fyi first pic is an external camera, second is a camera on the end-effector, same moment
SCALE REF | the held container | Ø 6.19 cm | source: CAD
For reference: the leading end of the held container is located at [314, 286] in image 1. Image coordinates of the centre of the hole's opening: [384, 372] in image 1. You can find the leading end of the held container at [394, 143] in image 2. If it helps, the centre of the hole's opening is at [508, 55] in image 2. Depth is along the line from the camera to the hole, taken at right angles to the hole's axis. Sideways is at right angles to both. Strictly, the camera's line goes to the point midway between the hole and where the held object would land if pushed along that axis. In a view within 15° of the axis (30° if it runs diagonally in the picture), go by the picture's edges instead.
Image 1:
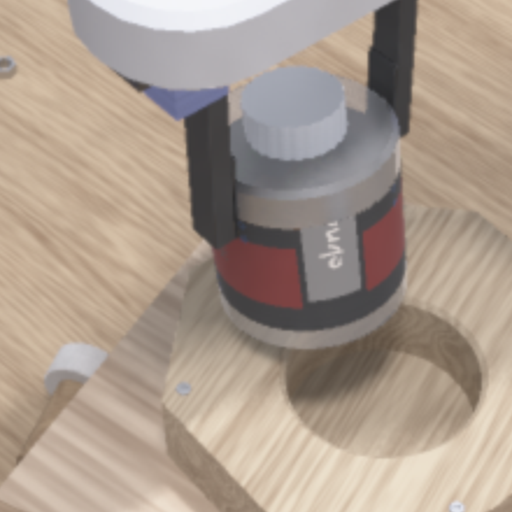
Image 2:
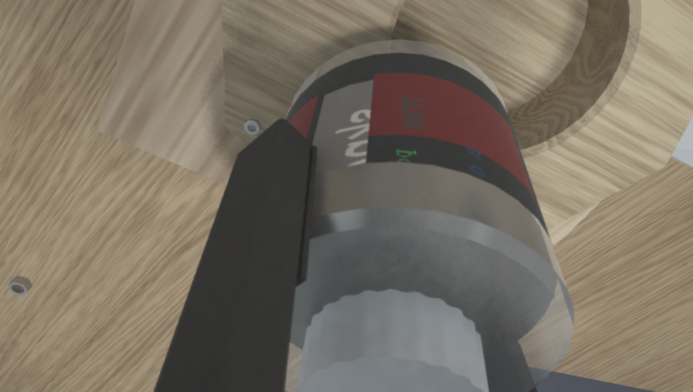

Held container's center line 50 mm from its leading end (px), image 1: [300, 168]
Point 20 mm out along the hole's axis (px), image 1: [386, 332]
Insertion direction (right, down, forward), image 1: [-0.08, 0.64, 0.76]
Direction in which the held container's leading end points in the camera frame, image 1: [0.02, 0.71, 0.70]
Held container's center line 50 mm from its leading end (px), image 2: [392, 279]
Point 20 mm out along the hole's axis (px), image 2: [533, 83]
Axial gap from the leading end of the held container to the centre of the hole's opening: 8 mm
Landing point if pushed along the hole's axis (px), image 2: [392, 130]
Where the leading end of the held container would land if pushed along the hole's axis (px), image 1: [314, 301]

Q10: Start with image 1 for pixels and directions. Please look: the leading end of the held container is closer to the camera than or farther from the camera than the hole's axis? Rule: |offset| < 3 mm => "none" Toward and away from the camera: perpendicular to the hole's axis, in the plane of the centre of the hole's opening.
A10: Farther

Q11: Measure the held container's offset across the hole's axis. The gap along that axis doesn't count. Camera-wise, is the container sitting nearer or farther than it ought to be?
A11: farther

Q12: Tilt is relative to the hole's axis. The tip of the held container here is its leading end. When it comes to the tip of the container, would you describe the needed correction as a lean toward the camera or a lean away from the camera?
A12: Away

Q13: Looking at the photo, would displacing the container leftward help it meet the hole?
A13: No

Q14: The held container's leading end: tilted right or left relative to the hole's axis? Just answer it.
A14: Right

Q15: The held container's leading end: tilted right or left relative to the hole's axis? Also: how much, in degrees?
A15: Right, 5.4 degrees

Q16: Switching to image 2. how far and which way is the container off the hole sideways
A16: 37 mm left

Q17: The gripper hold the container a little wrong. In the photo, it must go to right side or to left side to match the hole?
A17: Right side
